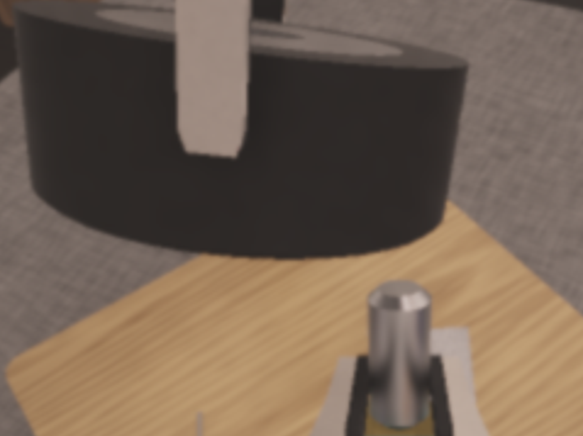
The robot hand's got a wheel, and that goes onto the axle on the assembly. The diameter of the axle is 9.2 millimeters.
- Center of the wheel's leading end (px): (250, 193)
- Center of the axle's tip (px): (399, 287)
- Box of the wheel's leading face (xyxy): [32, 147, 442, 263]
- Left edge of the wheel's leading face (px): (43, 172)
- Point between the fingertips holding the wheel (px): (246, 101)
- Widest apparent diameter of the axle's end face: 44 px
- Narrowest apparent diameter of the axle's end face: 17 px
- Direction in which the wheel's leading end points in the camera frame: [-0.13, 0.88, 0.45]
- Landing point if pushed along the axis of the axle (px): (263, 331)
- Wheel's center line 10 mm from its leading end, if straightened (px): (240, 99)
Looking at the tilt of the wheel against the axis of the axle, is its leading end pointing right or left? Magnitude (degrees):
7.5 degrees left
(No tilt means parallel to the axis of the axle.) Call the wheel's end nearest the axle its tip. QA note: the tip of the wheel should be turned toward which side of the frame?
Right
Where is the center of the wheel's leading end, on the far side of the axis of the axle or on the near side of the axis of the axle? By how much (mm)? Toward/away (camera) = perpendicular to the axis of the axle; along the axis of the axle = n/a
12 mm to the near side
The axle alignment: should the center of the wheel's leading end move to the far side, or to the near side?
Far side
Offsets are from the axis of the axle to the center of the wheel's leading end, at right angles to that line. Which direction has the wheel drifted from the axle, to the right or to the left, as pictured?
It has drifted to the left.
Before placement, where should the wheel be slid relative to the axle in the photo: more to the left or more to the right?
It should be slid more to the right.
